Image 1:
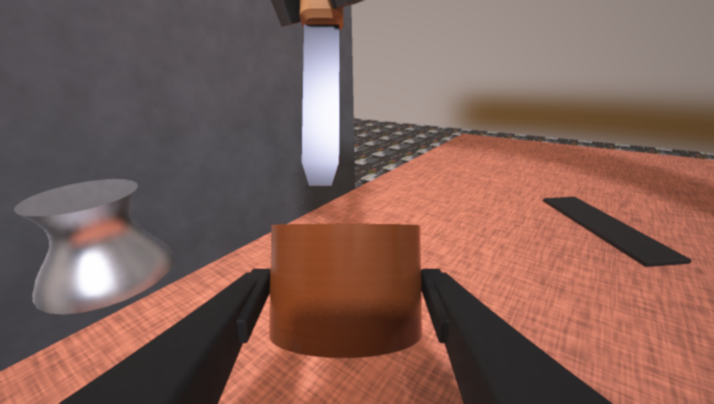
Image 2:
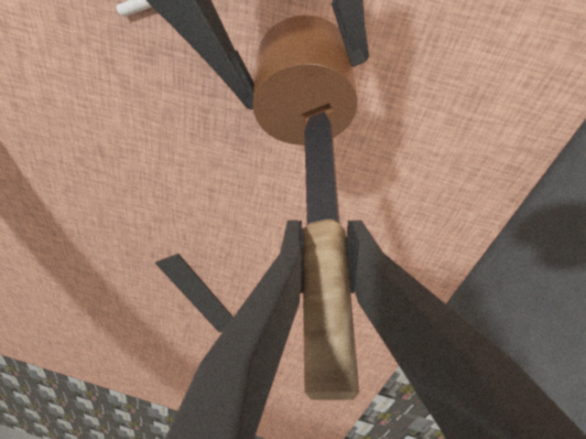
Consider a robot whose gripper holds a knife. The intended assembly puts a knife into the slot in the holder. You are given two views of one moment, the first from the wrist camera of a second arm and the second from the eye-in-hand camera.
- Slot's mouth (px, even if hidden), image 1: (334, 225)
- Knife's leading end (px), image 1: (320, 185)
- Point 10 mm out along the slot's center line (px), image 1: (334, 198)
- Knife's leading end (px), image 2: (317, 115)
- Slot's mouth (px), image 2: (316, 112)
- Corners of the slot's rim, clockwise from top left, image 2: (301, 114), (328, 104), (331, 110), (305, 120)
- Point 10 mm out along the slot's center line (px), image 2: (317, 127)
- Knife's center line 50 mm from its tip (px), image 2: (322, 208)
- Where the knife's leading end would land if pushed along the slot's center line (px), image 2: (316, 94)
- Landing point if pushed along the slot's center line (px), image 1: (320, 225)
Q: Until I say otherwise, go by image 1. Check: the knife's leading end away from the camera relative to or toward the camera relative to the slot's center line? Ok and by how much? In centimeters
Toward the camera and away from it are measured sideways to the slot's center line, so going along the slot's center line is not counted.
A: Toward, 0.99 cm
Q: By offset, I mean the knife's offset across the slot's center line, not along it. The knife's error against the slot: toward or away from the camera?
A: Toward
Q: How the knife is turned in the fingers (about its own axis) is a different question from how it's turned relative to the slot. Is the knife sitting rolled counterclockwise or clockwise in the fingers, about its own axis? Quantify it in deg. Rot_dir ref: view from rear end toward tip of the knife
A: Counterclockwise, 27°
